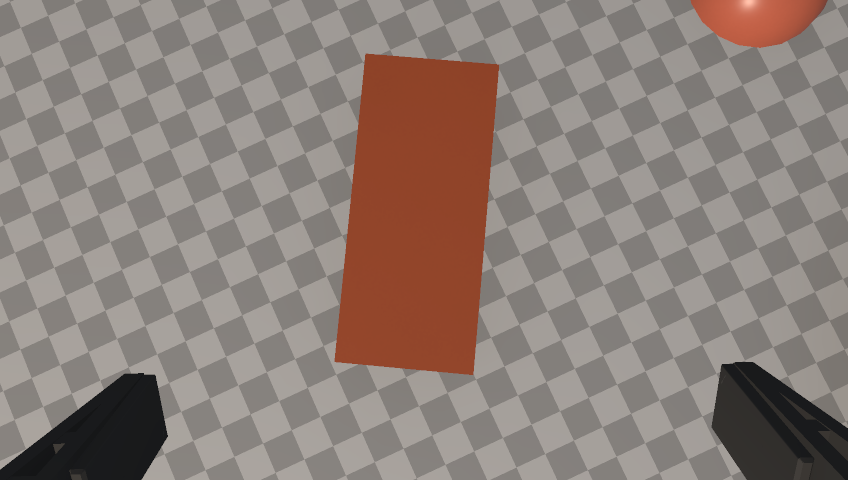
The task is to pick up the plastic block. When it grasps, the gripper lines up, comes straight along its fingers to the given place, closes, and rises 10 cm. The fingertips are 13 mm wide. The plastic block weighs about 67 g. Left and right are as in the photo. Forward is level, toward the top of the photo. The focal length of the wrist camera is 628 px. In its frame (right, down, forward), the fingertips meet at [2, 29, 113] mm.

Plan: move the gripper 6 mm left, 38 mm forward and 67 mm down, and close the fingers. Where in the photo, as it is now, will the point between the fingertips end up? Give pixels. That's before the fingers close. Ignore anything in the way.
[414, 226]

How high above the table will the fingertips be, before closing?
18 mm

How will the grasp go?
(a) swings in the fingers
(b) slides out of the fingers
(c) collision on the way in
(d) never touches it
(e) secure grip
e
